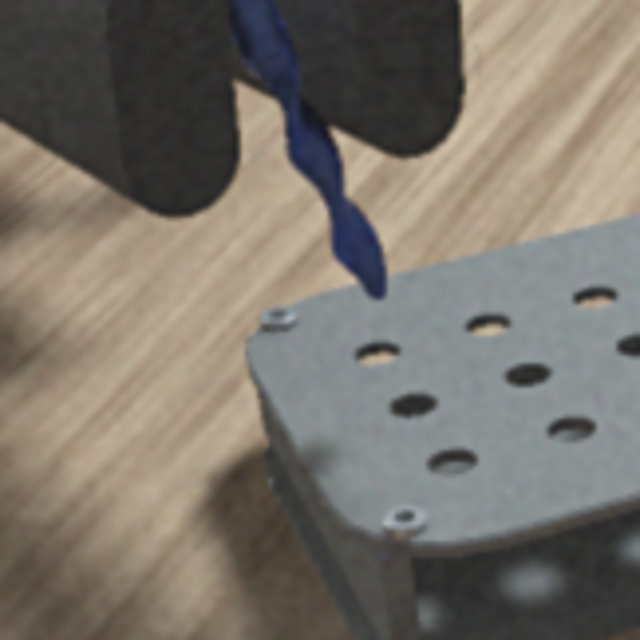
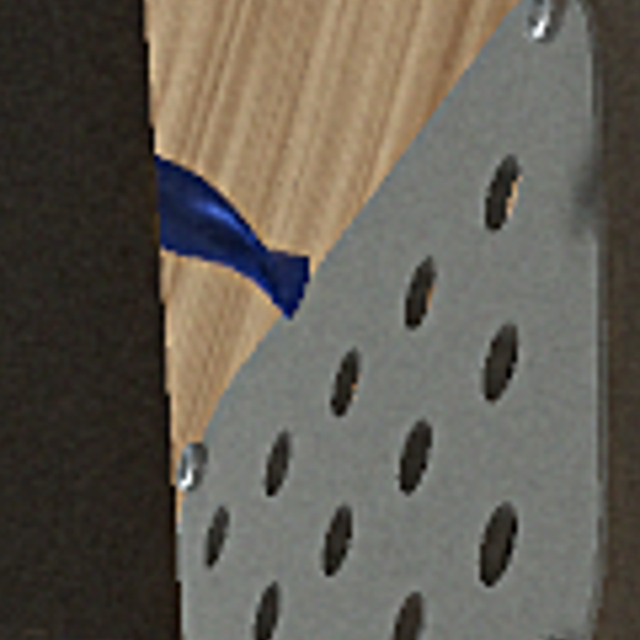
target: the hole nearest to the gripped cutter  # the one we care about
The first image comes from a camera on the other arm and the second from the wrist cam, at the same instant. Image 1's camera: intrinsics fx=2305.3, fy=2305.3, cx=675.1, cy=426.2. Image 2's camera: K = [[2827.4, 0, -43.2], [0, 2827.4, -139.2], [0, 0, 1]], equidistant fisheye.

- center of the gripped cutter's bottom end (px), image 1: [374, 286]
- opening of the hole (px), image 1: [413, 405]
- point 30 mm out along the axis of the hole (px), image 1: [374, 137]
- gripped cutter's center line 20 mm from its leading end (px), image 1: [304, 133]
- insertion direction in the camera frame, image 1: [0.06, 0.86, 0.51]
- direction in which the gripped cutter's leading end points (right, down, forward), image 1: [0.24, 0.68, 0.70]
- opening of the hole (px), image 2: [500, 362]
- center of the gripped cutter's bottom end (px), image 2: [297, 288]
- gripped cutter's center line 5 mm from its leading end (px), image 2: [230, 245]
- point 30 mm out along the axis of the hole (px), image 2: [33, 239]
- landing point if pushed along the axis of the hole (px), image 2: [516, 345]
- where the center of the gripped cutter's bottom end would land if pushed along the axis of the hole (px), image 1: [392, 410]

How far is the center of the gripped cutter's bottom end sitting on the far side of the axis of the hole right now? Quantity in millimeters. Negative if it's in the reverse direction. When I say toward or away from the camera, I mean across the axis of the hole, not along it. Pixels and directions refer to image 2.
-1.8

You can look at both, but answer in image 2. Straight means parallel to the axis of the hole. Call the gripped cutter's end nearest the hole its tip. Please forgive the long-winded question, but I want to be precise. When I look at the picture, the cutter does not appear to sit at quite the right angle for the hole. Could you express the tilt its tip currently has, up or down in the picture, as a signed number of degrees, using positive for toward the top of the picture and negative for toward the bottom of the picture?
-16°

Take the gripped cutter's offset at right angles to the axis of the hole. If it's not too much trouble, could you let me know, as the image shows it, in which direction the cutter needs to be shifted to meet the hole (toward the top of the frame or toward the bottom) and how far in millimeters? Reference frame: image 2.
Toward the bottom of the frame, 1.3 mm

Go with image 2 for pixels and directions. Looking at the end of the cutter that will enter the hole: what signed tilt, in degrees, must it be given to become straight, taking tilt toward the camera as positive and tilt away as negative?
7°
